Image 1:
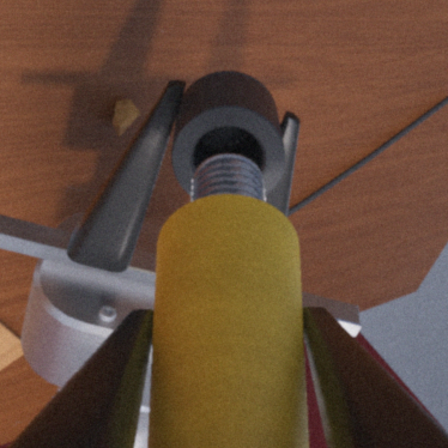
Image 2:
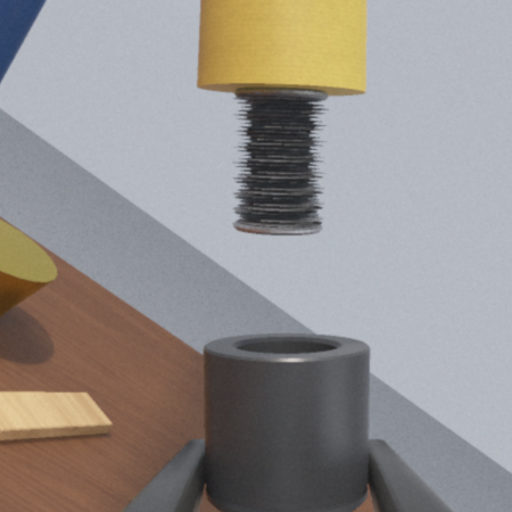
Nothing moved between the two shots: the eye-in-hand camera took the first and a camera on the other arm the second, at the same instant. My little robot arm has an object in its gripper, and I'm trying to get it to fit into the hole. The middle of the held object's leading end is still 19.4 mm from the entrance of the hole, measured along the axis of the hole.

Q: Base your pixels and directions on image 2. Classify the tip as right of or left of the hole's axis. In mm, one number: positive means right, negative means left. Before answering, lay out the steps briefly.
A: Tip at [277, 229], hole at [286, 344]
Gap along the axis ≈ 19.4 mm
Pushed straight in, it lands at [278, 341]
Its miss has a component of 8.7 px left
Scale that way ≈ 5.78 px/mm
Offset = 8.7 / 5.78 = 1.5 mm
Final answer: -1.5
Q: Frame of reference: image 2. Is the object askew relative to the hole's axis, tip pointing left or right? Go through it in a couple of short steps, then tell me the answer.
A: Tip at [277, 229]
30 mm back along its center line: [282, 42]
If it were straight, that would be at [277, 47]
The difference has a component of 5.5 px right
At about 6.13 px/mm, that's 5.5 / 6.13 = 0.9 mm
Its tail end leans asin(0.9 / 30) = 2° that way, so its tip points left
Final answer: Left
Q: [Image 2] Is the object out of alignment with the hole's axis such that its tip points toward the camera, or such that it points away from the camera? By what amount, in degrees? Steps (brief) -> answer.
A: Tip at [277, 229]
30 mm back along its center line: [282, 42]
If it were straight, that would be at [277, 47]
The difference has a component of 7.2 px toward the camera
At about 1.74 px/mm, that's 7.2 / 1.74 = 4.1 mm
Its tail end leans asin(4.1 / 30) = 8° that way, so its tip points away from the camera
Final answer: 8° away
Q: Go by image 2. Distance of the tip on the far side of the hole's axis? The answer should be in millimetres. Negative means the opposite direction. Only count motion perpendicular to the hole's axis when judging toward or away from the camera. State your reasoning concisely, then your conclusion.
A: Image 2: tip at [277, 229], hole at [286, 344]
Image 1: tip at [228, 181], hole at [228, 159]
Let g be the gap along the axis, d the offset away from image 2's camera, and s the offset to the right in image 2
s ≈ -1.5 mm
In image 2 it looks 19.7 mm out along the axis: 0.99 g + 0.16 d = 19.7
In image 1 it looks 4.8 mm out along the axis: 0.44 g - 0.85 d + 0.28 s = 4.8
Solving: g = 19.3 mm, d = 3.8 mm
Final answer: 3.8
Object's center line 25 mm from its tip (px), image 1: [228, 258]
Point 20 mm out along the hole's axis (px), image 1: [229, 199]
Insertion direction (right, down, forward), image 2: [0.00, 0.99, 0.13]
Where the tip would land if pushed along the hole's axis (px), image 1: [227, 144]
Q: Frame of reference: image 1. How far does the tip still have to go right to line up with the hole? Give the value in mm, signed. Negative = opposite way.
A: 0.2
